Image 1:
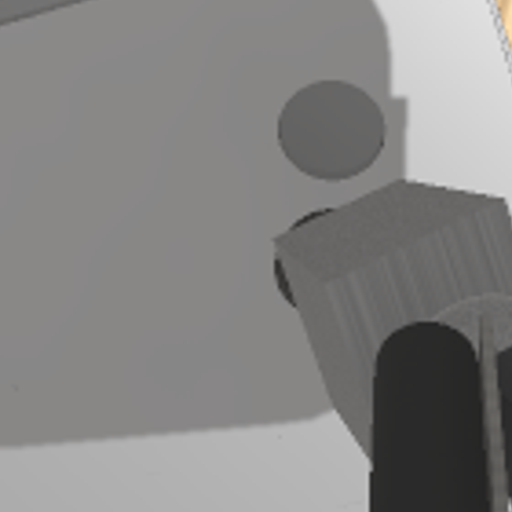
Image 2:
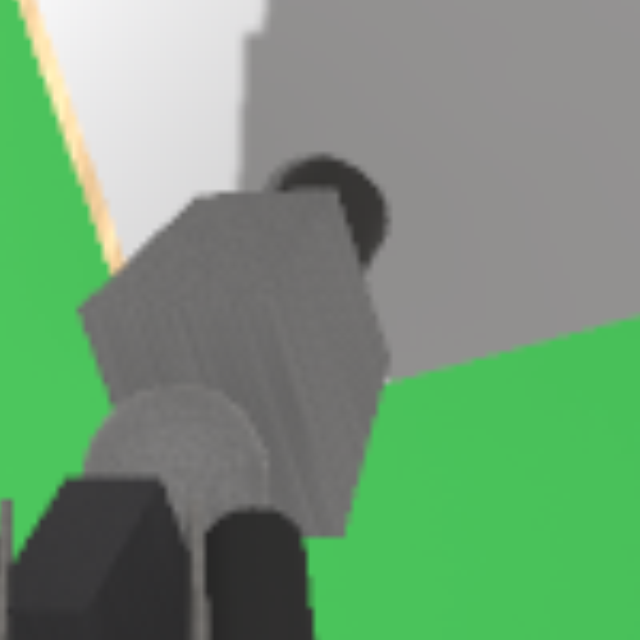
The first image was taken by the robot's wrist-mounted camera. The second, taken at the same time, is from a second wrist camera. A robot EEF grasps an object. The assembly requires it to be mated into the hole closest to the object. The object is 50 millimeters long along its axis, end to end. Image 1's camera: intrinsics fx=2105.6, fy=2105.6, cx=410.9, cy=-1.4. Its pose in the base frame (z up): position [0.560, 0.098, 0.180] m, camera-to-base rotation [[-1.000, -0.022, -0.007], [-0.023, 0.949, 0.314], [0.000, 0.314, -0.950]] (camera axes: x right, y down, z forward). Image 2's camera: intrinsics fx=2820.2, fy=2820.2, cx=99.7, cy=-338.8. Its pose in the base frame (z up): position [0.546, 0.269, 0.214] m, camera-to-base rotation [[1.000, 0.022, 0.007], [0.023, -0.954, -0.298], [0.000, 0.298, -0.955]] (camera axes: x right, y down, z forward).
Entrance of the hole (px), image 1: x=331, y=130
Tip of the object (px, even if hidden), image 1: x=323, y=260
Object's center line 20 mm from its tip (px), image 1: x=424, y=335
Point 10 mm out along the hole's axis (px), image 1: x=327, y=178
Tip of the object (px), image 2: x=334, y=205
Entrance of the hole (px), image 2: x=317, y=206
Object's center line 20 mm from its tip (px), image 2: x=238, y=372
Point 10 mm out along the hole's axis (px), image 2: x=327, y=270
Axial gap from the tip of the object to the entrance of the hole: 11.7 mm
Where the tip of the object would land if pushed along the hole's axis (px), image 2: x=322, y=132
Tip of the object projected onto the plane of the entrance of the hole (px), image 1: x=329, y=200

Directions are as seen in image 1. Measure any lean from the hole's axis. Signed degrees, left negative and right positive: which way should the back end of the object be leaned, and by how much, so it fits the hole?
-22°

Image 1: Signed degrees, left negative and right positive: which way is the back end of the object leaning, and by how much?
+22°

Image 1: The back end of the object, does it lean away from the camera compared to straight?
No

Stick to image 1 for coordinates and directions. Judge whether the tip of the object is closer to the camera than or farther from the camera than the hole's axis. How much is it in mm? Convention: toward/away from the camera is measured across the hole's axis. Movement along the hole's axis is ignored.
6.3 mm farther

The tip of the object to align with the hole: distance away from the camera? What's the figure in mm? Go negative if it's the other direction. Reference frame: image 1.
-6.3

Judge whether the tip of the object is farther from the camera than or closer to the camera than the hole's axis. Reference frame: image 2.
Closer

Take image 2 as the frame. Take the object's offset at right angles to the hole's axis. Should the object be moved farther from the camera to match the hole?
Yes
